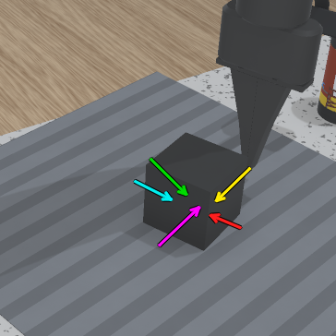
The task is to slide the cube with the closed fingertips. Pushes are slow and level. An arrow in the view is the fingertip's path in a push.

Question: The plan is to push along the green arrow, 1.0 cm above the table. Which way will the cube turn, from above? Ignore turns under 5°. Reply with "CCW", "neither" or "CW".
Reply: CW
